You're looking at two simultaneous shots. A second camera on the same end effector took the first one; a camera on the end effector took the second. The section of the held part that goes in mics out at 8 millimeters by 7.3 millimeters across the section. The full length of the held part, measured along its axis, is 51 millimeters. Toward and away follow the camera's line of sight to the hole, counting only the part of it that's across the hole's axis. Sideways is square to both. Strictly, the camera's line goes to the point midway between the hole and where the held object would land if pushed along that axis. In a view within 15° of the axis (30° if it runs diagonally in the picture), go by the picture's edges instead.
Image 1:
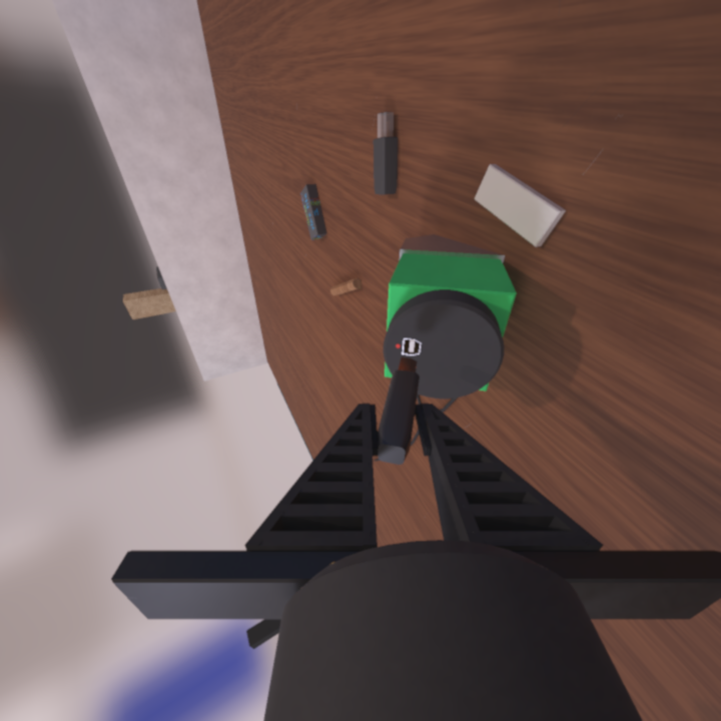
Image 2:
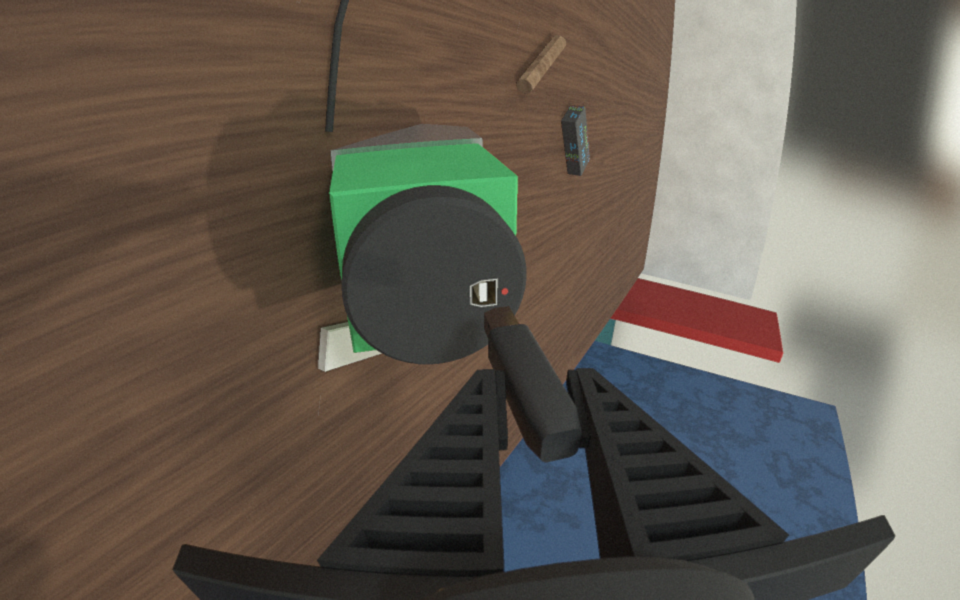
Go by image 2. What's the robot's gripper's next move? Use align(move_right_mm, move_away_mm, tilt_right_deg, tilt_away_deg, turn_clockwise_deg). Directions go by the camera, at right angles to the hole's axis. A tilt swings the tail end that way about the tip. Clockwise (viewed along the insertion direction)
align(0.2, 0.0, 0, 0, 0)
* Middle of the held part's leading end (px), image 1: (408, 364)
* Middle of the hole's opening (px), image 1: (411, 347)
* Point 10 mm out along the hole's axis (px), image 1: (409, 358)
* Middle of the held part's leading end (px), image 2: (496, 319)
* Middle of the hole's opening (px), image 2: (483, 293)
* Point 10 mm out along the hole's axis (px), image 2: (491, 309)
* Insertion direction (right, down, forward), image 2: [-0.24, -0.48, 0.84]
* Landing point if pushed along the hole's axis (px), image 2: (483, 293)
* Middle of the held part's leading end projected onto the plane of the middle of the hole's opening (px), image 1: (411, 347)
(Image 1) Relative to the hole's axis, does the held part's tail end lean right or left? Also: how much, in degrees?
0.0 deg
